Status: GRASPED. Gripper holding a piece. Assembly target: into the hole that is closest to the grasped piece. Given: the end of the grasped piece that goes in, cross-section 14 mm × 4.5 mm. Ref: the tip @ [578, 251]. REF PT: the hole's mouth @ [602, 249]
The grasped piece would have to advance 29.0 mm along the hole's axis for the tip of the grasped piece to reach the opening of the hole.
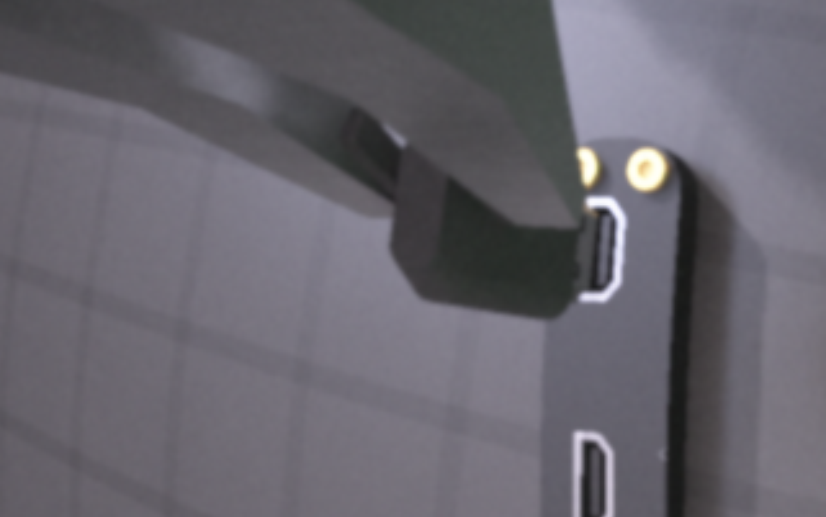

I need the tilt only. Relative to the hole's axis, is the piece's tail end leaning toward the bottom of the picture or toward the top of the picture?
up

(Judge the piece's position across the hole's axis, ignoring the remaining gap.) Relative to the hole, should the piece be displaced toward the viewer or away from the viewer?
Away from the viewer

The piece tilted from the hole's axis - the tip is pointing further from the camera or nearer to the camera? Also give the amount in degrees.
further, 0.1°

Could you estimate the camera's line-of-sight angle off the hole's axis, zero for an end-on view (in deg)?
24.9°

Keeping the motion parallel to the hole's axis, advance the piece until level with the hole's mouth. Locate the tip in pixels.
[655, 264]

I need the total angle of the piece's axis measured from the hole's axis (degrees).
3.7°
